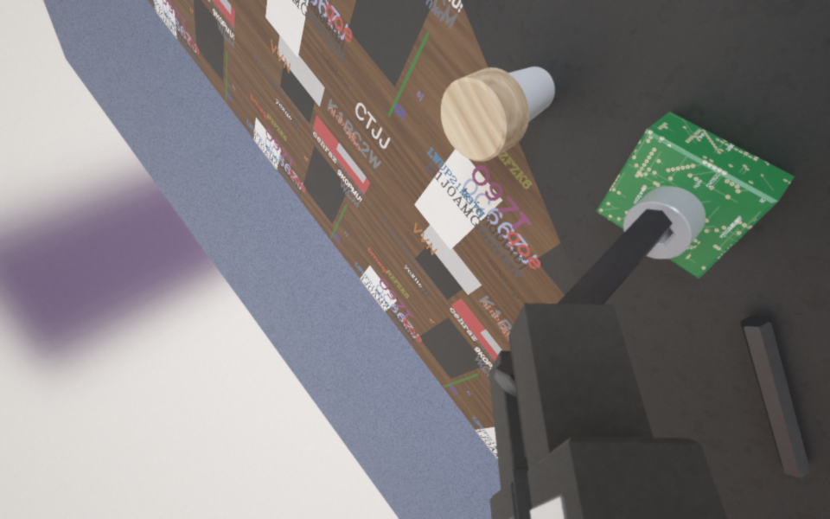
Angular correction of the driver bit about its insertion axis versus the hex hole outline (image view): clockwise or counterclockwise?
clockwise

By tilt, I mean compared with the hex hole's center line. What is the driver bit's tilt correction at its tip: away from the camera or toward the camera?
The tip needs 12° away from the camera.

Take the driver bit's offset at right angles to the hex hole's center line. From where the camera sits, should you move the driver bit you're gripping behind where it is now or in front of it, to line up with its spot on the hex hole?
Behind
